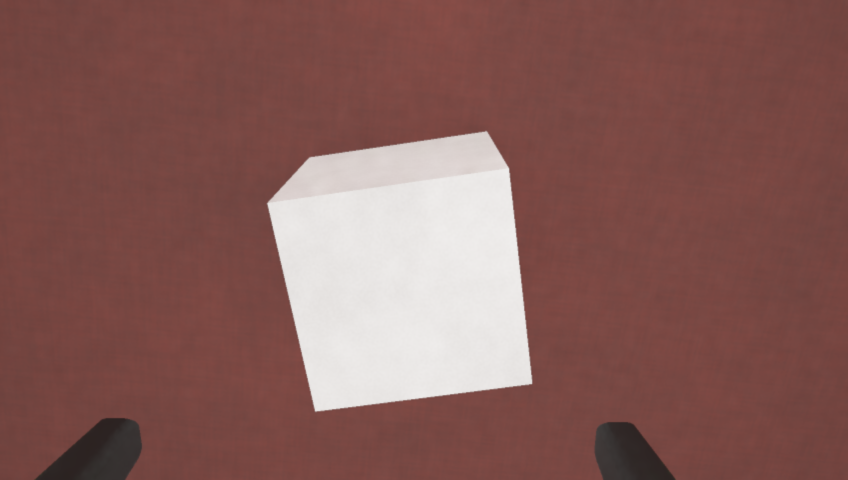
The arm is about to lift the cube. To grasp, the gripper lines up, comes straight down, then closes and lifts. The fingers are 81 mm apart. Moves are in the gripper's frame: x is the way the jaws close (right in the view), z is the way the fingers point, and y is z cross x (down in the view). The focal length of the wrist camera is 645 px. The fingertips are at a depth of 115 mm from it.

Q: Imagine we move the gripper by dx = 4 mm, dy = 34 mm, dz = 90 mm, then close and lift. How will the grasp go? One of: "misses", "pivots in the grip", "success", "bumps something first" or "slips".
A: slips

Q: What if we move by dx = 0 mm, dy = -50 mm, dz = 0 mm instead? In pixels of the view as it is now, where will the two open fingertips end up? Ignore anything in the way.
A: (98, 159) and (623, 163)

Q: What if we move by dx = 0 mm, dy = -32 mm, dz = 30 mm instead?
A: (181, 218) and (572, 220)

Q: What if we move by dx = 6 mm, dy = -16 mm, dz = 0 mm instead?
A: (161, 357) and (636, 361)
